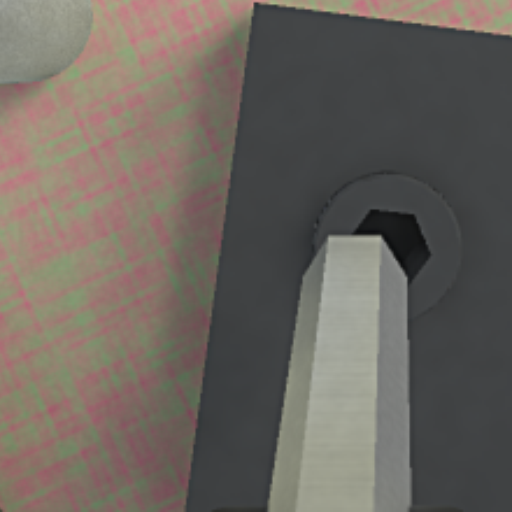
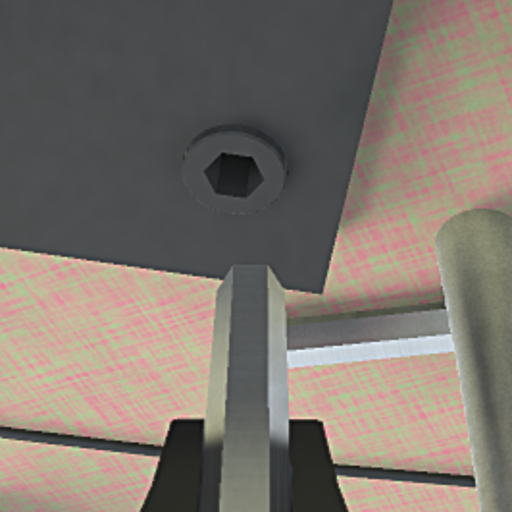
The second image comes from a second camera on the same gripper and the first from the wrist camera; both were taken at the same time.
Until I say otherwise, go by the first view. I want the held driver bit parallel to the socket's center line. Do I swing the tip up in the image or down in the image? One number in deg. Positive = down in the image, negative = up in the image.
16
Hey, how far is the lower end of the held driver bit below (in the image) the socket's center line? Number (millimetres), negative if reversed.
-2.2
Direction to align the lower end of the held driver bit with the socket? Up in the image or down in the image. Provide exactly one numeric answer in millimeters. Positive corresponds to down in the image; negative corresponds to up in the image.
2.2
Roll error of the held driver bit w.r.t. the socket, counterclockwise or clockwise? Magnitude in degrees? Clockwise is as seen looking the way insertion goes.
counterclockwise, 8°
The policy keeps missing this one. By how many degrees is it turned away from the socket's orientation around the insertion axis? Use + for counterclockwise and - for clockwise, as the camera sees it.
8°
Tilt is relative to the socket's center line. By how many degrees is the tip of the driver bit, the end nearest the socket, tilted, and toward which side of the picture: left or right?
3° to the right
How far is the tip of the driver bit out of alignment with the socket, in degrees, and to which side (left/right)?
3 degrees, right
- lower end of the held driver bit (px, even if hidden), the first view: (355, 274)
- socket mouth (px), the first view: (387, 250)
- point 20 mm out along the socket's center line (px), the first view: (399, 291)
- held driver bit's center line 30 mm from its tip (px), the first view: (341, 482)
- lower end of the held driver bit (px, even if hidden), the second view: (250, 288)
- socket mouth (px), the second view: (234, 175)
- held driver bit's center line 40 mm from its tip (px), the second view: (246, 482)
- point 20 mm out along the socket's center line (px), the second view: (221, 264)
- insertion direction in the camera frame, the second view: [0.06, -0.58, 0.81]
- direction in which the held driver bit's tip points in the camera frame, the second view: [0.00, -0.34, 0.94]
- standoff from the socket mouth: 22.3 mm
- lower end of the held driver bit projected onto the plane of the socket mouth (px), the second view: (261, 187)
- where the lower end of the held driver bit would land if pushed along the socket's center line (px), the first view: (349, 230)
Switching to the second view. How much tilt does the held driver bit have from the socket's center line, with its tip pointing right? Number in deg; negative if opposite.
-2
